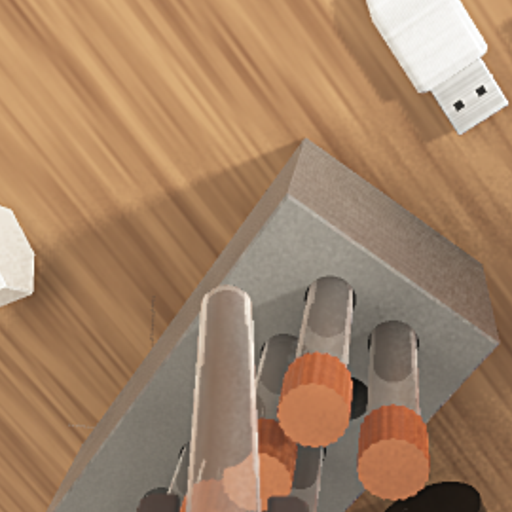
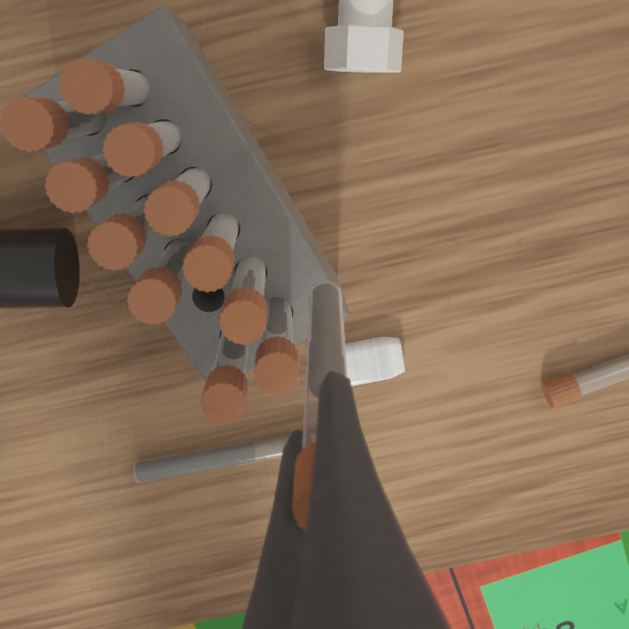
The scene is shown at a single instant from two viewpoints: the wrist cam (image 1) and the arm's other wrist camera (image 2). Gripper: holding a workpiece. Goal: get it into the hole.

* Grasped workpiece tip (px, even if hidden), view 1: [226, 306]
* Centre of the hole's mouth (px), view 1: [346, 398]
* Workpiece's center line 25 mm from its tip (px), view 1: [225, 369]
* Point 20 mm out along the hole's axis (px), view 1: [341, 447]
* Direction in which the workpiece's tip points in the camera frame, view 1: [0.01, -0.43, 0.91]
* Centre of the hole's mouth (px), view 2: [208, 296]
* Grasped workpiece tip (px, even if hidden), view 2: [325, 293]
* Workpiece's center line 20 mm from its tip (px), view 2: [325, 326]
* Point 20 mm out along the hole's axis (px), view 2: [201, 317]
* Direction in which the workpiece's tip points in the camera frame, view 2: [0.01, -0.43, 0.91]
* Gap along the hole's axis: 22 mm
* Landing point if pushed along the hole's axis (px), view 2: [320, 272]
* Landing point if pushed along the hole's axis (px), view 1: [243, 262]
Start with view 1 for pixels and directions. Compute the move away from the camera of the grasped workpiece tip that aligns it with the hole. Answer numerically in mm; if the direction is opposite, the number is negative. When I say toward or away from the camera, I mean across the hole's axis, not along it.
24
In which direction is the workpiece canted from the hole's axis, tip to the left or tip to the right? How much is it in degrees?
Left, 8°
